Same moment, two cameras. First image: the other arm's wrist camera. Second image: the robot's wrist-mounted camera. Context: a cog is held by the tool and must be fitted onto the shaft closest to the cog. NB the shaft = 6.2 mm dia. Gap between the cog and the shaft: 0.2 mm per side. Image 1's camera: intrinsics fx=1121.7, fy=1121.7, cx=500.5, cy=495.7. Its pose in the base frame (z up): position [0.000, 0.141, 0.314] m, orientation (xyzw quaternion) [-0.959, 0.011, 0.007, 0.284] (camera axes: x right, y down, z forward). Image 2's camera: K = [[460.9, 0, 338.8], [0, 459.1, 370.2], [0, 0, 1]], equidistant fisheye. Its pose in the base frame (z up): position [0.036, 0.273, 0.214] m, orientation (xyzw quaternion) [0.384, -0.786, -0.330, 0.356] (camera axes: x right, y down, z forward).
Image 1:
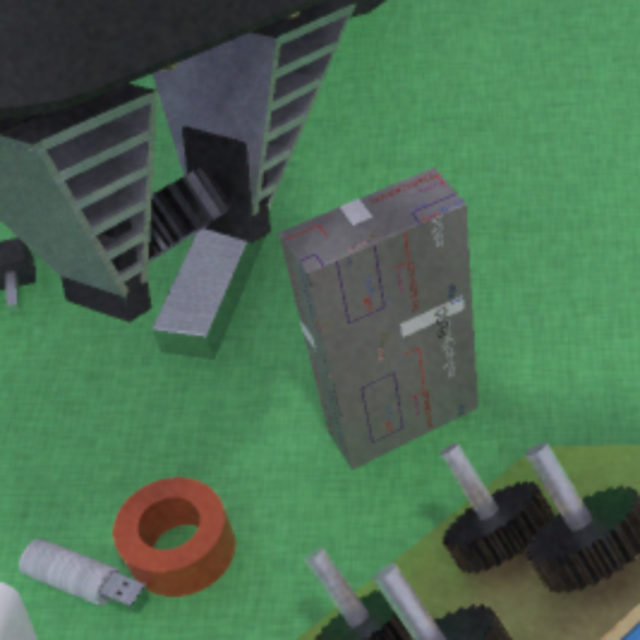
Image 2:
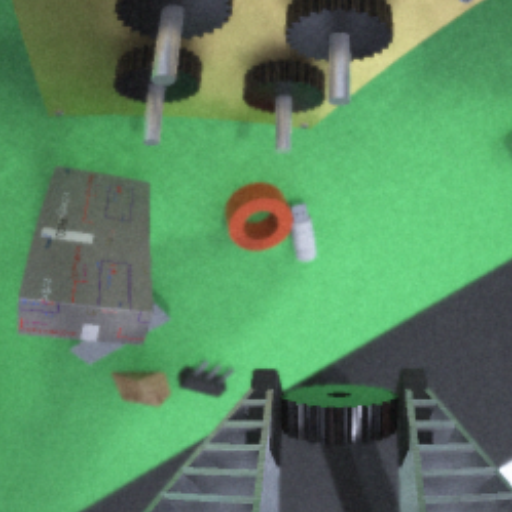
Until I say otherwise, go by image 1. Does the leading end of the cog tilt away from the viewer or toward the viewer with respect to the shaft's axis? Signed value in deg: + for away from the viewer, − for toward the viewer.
0
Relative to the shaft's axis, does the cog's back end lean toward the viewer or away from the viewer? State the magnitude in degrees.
0°
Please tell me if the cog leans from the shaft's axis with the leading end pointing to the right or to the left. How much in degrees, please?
0°
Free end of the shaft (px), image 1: [384, 571]
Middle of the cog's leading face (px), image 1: [166, 250]
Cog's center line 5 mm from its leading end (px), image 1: [151, 228]
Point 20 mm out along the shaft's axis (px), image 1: [335, 499]
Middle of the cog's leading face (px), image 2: [339, 394]
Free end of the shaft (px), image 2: [339, 101]
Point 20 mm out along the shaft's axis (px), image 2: [339, 166]
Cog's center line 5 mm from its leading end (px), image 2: [339, 412]
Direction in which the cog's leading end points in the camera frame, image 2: [0.00, -0.99, -0.15]
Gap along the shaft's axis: 82.2 mm
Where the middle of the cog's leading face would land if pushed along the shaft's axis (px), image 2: [339, 101]
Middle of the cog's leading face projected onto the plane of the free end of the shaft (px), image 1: [384, 571]
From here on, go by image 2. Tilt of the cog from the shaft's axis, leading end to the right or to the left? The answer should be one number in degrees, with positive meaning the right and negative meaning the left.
0
